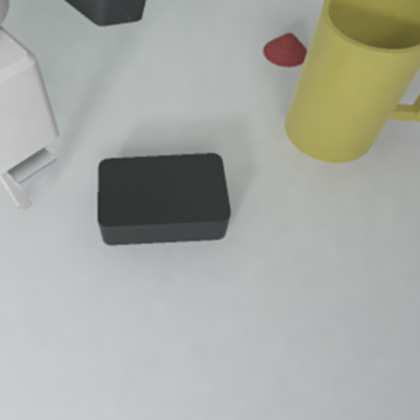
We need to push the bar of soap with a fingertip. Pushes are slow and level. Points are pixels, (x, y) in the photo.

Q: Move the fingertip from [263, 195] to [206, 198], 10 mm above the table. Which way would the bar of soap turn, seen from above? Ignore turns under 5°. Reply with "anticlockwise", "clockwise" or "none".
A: none
